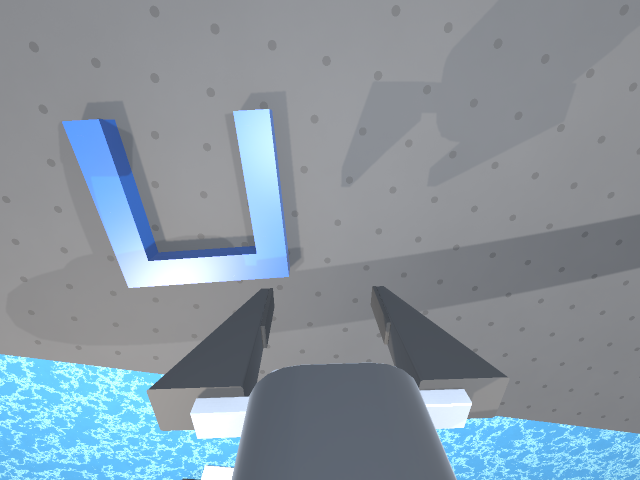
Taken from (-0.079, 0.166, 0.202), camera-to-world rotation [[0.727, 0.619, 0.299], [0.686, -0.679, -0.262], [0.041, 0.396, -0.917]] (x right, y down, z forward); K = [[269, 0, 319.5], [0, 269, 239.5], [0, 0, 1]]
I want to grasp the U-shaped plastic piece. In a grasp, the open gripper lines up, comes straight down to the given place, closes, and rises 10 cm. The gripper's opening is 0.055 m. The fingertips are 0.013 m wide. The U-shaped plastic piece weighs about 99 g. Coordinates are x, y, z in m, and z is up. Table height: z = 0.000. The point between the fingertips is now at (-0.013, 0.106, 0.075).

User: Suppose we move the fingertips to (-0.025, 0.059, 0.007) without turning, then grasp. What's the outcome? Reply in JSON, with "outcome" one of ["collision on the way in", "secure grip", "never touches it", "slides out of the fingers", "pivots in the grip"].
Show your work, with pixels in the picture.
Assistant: Open fingertips: (235, 276) and (302, 274)
Their height above the table: 0.007 m
Way in: a finger hits the U-shaped plastic piece at (232, 280).
Answer: {"outcome": "collision on the way in"}
